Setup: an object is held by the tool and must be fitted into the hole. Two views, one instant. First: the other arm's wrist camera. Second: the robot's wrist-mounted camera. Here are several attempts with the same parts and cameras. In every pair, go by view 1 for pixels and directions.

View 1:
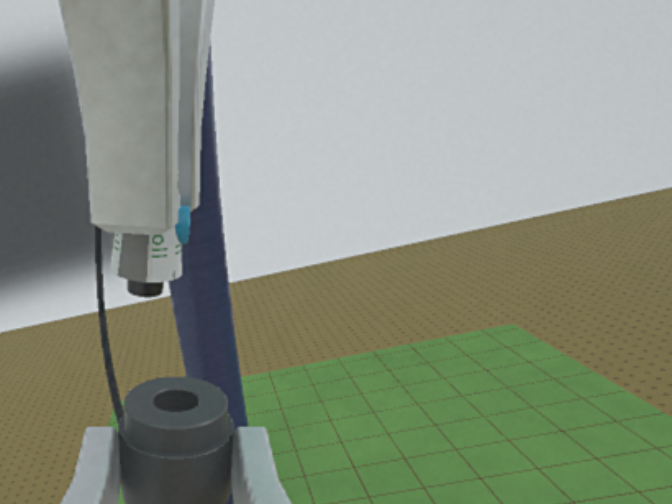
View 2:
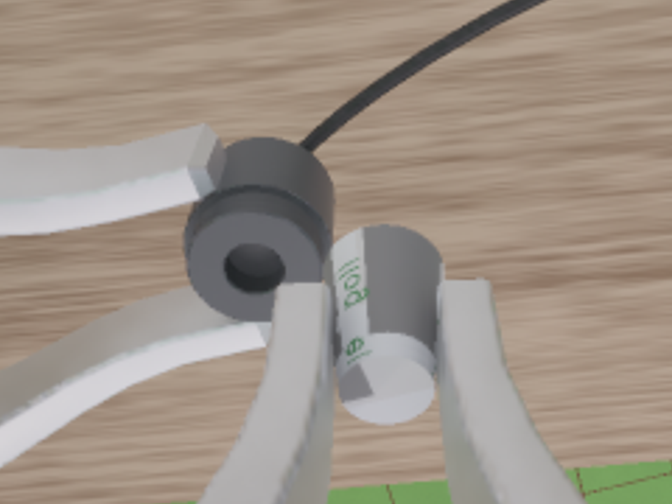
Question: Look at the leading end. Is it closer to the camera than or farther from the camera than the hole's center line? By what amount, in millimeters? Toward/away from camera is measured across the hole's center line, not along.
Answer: Farther, 24.2 mm

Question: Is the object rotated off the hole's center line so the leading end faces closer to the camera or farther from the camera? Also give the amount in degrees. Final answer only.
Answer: Farther, 1 degree
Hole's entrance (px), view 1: (175, 399)
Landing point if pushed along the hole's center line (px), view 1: (146, 352)

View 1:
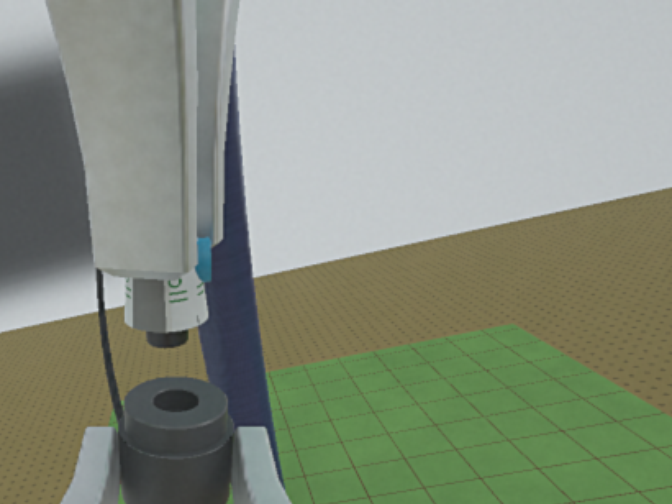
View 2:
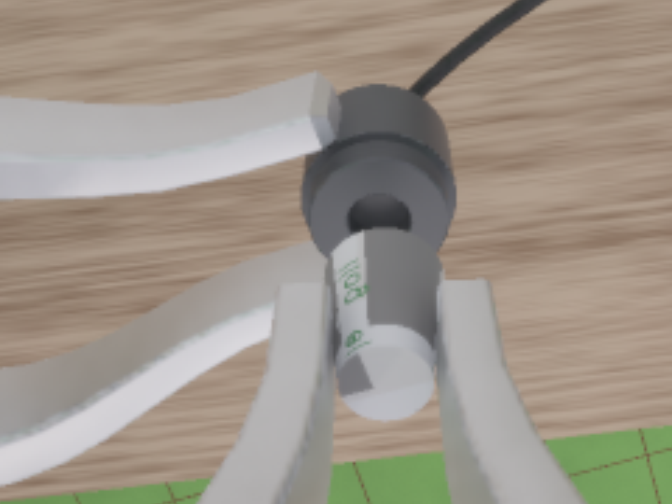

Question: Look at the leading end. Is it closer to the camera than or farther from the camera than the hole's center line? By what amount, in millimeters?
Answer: Farther, 1.2 mm

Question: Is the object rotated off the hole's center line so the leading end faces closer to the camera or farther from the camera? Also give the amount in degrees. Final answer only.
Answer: Closer, 1 degree
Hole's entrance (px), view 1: (175, 399)
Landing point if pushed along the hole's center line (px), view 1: (168, 396)
